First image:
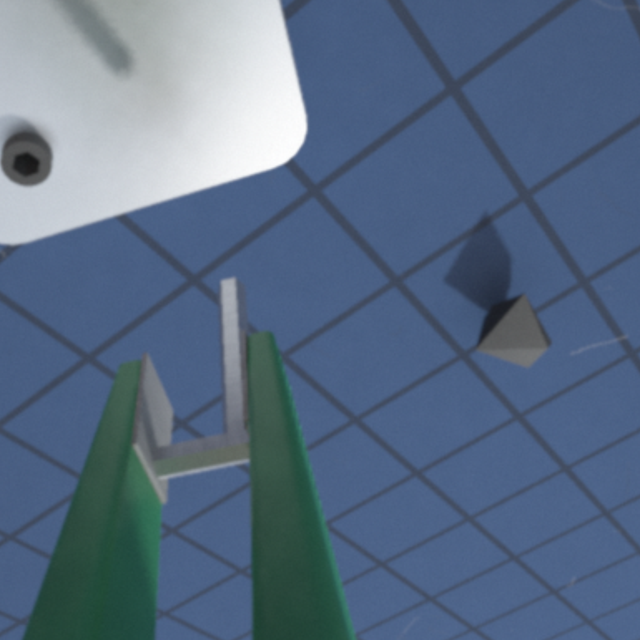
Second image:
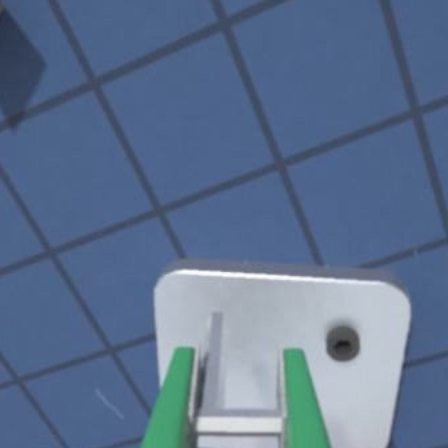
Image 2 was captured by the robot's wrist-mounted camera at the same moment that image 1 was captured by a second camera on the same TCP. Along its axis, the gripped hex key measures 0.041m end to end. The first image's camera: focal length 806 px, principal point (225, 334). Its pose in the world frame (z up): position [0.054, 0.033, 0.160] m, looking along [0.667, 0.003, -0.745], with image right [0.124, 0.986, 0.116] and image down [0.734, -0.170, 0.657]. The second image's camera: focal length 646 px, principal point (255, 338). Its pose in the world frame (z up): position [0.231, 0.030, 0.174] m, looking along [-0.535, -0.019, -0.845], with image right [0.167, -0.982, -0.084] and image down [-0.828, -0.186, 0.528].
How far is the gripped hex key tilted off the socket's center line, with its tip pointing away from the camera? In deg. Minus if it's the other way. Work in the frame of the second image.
0

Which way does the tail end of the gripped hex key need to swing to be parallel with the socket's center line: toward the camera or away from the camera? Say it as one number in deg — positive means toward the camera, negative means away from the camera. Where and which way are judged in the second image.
0

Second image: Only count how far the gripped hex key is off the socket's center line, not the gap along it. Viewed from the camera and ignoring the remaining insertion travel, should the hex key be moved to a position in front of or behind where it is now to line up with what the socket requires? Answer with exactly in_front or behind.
behind

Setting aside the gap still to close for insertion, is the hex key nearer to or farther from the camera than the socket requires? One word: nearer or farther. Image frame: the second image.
nearer

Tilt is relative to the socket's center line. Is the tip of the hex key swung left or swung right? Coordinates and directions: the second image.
It's swung left.

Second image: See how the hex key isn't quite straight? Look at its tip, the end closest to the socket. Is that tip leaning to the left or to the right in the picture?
Left

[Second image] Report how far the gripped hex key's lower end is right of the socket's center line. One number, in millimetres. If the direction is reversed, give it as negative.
-33.6

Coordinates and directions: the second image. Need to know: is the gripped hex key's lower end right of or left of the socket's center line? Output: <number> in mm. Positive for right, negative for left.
-33.6
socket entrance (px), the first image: (26, 164)
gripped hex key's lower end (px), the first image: (231, 287)
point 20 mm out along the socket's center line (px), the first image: (18, 219)
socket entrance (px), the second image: (343, 347)
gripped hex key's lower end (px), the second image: (218, 319)
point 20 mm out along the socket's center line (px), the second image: (345, 388)
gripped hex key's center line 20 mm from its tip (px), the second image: (214, 366)
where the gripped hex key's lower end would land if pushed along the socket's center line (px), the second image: (231, 270)
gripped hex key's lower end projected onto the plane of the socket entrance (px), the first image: (216, 209)

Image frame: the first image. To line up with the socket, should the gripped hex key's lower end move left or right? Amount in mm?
left, 38.6 mm

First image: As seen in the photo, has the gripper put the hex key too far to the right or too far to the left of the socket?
It has put it too far to the right.
